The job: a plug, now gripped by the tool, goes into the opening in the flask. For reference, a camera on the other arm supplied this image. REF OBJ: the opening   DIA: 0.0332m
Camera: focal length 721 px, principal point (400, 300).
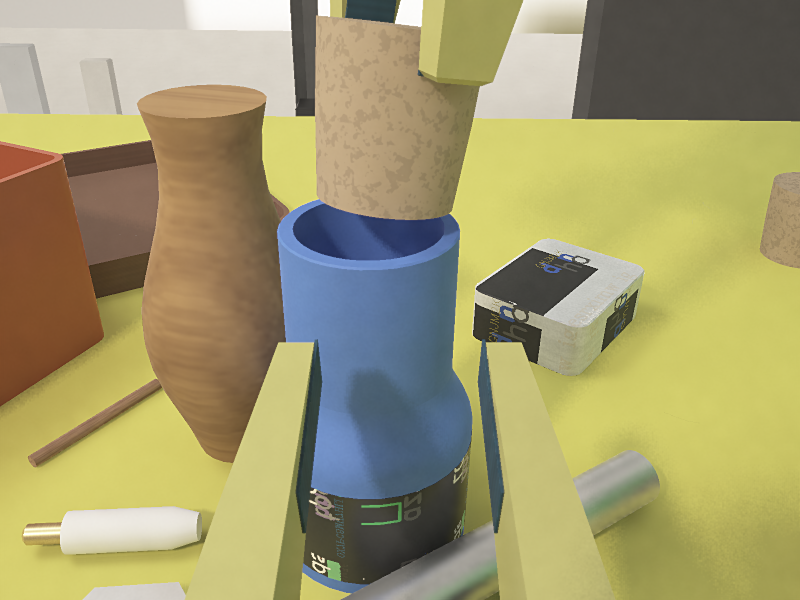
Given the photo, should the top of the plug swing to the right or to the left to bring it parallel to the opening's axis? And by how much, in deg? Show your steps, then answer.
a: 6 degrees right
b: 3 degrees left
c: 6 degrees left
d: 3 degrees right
Bottom at (385, 200)
30 mm back along its center line: (400, 55)
If it were straight, that would be at (385, 57)
The difference has a component of 15.7 px to the right
At about 5.02 px/mm, that's 15.7 / 5.02 = 3.1 mm
Its top leans asin(3.1 / 30) = 6° that way, so its bottom points to the left
Answer: c
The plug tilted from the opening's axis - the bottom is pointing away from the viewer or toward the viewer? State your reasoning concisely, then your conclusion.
If it were straight, the plug would be seen about 68° from end-on
It's seen about 76° from end-on
Its top leans 76 - 68 = 8° away from the viewer, so its bottom points toward the viewer
Answer: toward
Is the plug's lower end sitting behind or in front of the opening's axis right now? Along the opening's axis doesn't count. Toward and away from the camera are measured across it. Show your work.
Bottom at (385, 200), opening at (369, 226)
Gap along the axis ≈ 5.4 mm
Pushed straight in, it lands at (385, 223)
Its miss has a component of 2.9 px away from the viewer
Scale that way ≈ 1.88 px/mm
Offset = 2.9 / 1.88 = 1.5 mm
Answer: behind
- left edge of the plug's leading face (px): (317, 193)
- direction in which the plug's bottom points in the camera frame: [-0.11, 0.92, 0.37]
